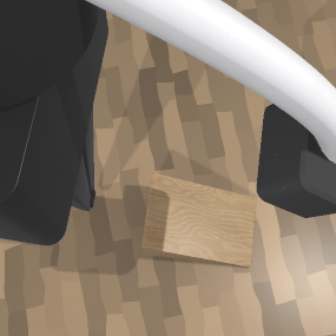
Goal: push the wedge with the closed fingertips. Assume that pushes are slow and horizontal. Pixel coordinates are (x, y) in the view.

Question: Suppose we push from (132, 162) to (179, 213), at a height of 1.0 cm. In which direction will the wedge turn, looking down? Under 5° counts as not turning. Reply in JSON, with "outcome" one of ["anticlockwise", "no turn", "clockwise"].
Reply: {"outcome": "no turn"}
